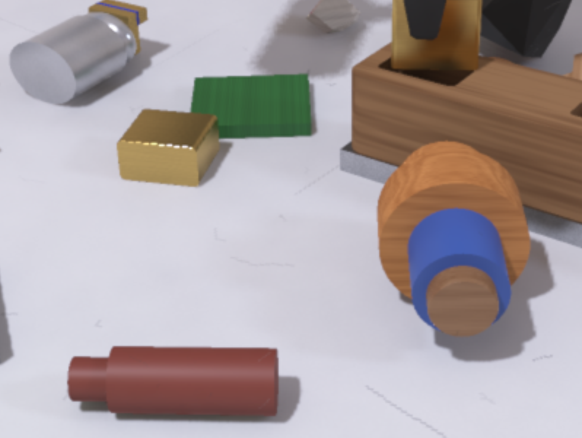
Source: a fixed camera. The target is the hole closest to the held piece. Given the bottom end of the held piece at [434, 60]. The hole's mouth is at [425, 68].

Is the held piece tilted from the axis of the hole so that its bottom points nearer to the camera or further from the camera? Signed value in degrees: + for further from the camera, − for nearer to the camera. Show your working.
If it were straight, the held piece would be seen about 66° from end-on
It's seen about 66° from end-on
Its rear end leans 66 - 66 = 0°
Final answer: 0
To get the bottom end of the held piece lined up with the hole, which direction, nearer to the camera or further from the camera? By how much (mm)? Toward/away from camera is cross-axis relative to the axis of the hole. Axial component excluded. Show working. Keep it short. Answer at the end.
Bottom at [434, 60], hole at [425, 68]
Gap along the axis ≈ 0.4 mm
Pushed straight in, it lands at [434, 61]
Its miss has a component of 7.2 px further from the camera
Scale that way ≈ 1.32 px/mm
Offset = 7.2 / 1.32 = 5.5 mm
Final answer: nearer, 5.5 mm
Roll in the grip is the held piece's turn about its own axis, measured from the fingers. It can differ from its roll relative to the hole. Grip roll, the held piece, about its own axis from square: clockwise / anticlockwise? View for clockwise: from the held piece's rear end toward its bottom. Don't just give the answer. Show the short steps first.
Across its bottom, its midline runs from [391, 59] to [477, 61]
Square in the fingers, that would run from [392, 57] to [477, 63]
So it's rolled about 7° anticlockwise
Final answer: anticlockwise
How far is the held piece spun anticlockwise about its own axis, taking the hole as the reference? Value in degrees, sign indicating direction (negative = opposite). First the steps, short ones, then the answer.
Across its bottom, its midline runs from [391, 59] to [477, 61]
Matched to the hole, that would run from [397, 51] to [472, 69]
So it's rolled about 30° anticlockwise
Final answer: 30
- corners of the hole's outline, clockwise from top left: [375, 67], [400, 50], [477, 69], [453, 87]
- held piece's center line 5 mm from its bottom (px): [435, 45]
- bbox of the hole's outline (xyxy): [375, 50, 477, 87]
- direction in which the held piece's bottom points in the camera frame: [0.03, 0.87, 0.49]
